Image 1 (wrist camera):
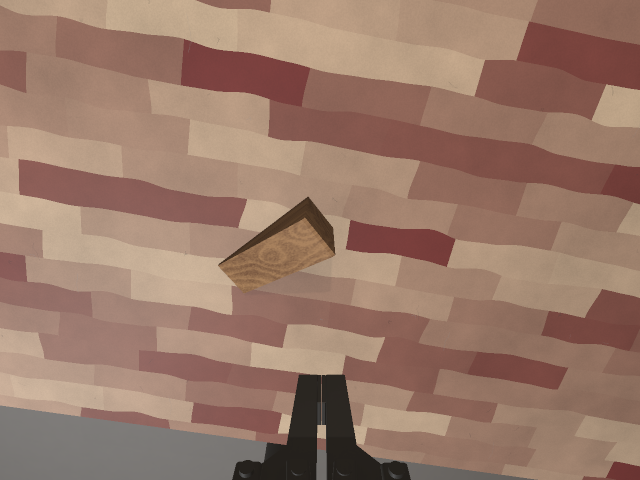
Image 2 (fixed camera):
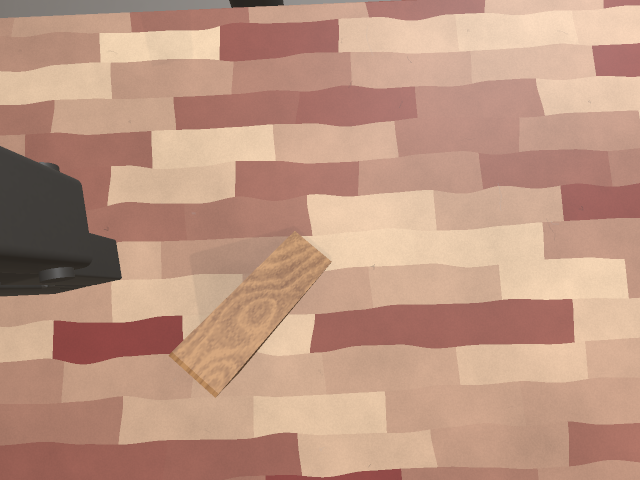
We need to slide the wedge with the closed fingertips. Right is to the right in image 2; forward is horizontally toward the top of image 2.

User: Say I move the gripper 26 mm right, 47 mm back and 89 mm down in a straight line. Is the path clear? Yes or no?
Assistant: No
